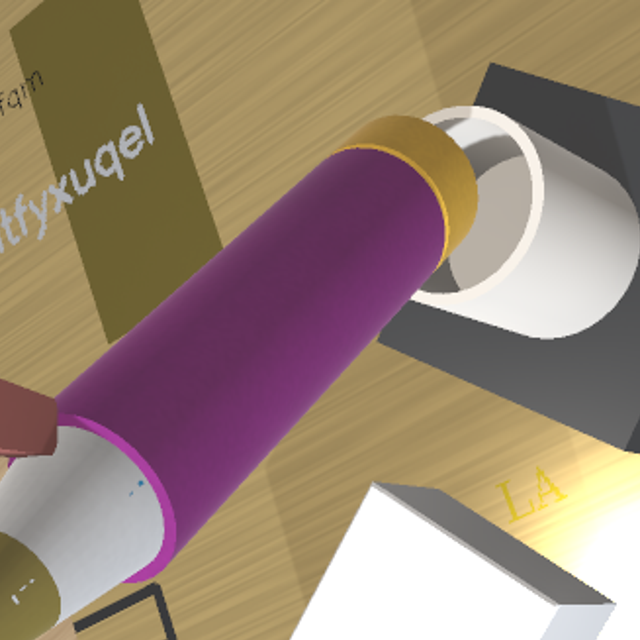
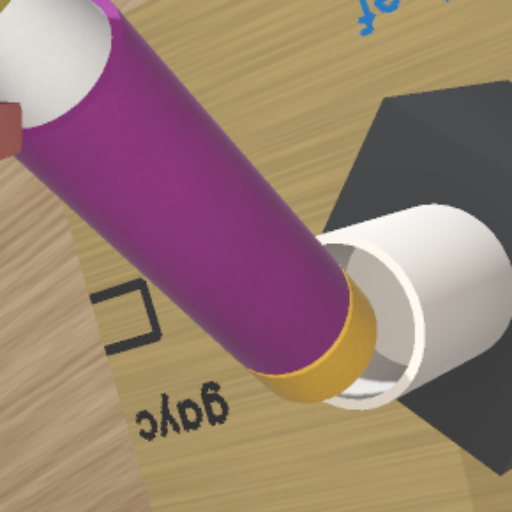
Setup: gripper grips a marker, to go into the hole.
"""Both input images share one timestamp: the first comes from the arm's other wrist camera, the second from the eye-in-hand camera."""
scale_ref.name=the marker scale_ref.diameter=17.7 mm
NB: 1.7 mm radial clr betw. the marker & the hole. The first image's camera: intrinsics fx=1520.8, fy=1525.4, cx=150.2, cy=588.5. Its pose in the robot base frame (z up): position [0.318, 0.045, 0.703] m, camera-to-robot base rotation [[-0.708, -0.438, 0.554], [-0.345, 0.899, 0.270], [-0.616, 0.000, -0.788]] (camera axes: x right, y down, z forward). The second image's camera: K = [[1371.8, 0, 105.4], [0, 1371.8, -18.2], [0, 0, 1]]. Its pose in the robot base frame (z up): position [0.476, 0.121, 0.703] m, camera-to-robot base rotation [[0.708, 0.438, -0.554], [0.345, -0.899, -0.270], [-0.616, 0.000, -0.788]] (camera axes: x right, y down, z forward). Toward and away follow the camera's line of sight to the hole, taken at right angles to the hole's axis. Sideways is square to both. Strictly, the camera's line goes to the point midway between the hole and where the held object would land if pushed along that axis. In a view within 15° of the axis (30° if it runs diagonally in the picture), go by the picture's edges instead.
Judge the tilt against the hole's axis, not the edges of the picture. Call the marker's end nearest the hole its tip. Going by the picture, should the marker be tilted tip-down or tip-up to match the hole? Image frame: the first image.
tip-down
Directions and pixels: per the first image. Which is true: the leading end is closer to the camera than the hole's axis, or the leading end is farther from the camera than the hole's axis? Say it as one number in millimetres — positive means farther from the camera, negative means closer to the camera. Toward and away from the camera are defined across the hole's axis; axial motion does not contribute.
0.9
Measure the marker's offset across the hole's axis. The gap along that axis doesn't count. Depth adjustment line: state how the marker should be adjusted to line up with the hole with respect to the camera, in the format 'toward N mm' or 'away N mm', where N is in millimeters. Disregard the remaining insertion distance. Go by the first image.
toward 0.9 mm
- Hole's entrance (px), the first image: (450, 206)
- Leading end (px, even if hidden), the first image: (409, 186)
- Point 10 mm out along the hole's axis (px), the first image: (411, 188)
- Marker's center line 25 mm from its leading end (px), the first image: (313, 281)
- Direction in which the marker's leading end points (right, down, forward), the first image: [0.52, -0.57, 0.63]
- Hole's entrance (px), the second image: (343, 321)
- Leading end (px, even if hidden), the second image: (315, 340)
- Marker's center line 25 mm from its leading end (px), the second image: (234, 256)
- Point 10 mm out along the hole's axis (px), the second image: (307, 335)
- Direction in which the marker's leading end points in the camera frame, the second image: [0.49, 0.57, 0.66]
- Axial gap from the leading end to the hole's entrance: 9.0 mm
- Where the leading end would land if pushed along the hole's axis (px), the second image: (348, 326)
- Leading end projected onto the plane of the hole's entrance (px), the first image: (445, 201)
